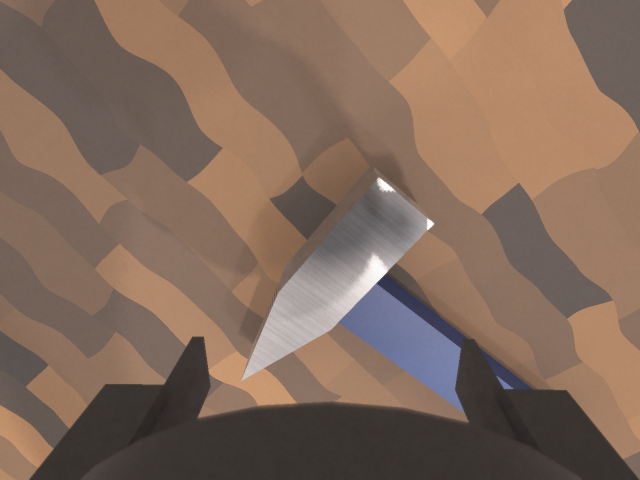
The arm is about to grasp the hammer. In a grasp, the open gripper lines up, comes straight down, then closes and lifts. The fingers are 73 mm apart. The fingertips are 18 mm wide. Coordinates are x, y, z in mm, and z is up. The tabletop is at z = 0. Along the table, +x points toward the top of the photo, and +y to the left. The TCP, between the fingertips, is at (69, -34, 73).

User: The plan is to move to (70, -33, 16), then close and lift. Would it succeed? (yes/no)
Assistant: yes

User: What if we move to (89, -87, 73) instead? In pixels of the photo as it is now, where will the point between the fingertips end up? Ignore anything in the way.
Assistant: (531, 303)

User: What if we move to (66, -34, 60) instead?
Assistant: (331, 342)
